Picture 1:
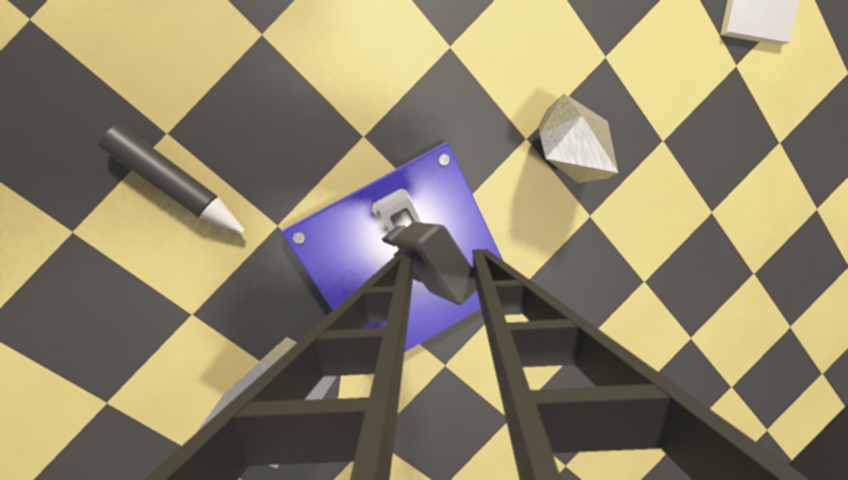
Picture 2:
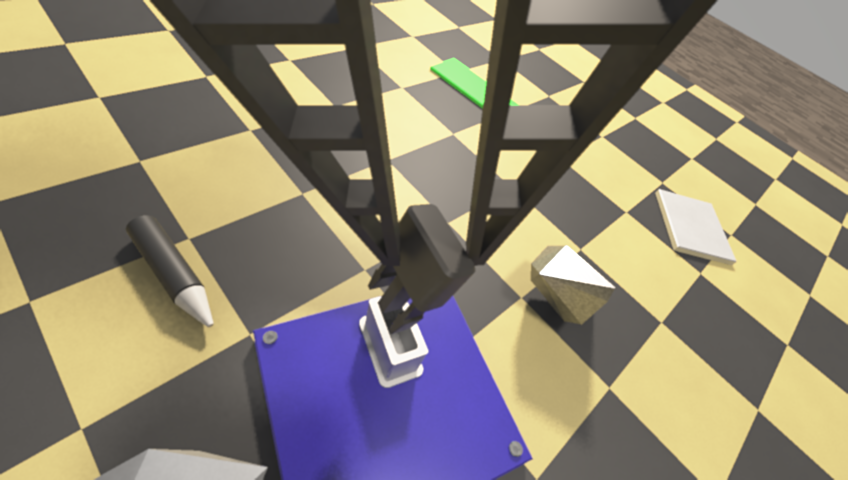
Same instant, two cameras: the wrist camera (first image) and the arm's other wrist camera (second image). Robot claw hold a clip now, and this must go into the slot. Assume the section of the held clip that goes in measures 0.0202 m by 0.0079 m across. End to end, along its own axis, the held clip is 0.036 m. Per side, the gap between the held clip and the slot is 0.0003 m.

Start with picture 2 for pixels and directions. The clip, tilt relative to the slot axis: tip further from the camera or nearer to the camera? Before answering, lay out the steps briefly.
Tip at (389, 306)
30 mm back along its center line: (432, 249)
If it were straight, that would be at (405, 252)
The difference has a component of 14.0 px further from the camera
At about 3.02 px/mm, that's 14.0 / 3.02 = 4.6 mm
Its tail end leans asin(4.6 / 30) = 9° that way, so its tip points nearer to the camera
=> nearer
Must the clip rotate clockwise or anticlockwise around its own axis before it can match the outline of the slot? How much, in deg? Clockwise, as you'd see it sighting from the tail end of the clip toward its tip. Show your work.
Across its tip, its midline runs from (377, 282) to (401, 331)
Matched to the slot, that would run from (380, 282) to (399, 331)
So it's rolled about 6° anticlockwise
=> clockwise, 6°
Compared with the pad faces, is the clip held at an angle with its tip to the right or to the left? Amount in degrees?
left, 27°
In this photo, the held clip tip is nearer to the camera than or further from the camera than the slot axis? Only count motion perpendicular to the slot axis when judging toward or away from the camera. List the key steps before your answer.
Picture 2: tip at (389, 306), slot at (397, 325)
Picture 1: tip at (403, 251), slot at (409, 233)
Let g be the gap along the axis, d the offset away from picture 2's camera, and s the offset to the right in picture 2
s ≈ -4.9 mm
In picture 2 it looks 4.7 mm out along the axis: 0.44 g + 0.9 d + 0.03 s = 4.7
In picture 1 it looks 3.7 mm out along the axis: 0.26 g - 0.66 d + 0.71 s = 3.7
Solving: g = 18.4 mm, d = -3.6 mm
=> nearer
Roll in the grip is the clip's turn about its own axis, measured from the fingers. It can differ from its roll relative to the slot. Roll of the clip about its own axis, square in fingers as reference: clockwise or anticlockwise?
anticlockwise
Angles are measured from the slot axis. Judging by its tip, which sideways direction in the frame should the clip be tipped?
Right
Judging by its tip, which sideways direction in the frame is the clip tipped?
Left
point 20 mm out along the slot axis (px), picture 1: (418, 244)
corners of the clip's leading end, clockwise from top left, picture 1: (380, 238), (397, 225), (424, 263), (408, 277)
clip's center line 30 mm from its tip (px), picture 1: (441, 263)
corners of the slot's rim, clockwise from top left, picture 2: (377, 303), (398, 298), (419, 348), (397, 355)
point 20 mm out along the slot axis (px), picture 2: (407, 299)
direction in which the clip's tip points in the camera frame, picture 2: [-0.46, 0.61, 0.64]
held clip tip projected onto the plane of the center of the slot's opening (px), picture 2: (382, 330)
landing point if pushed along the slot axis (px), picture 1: (396, 240)
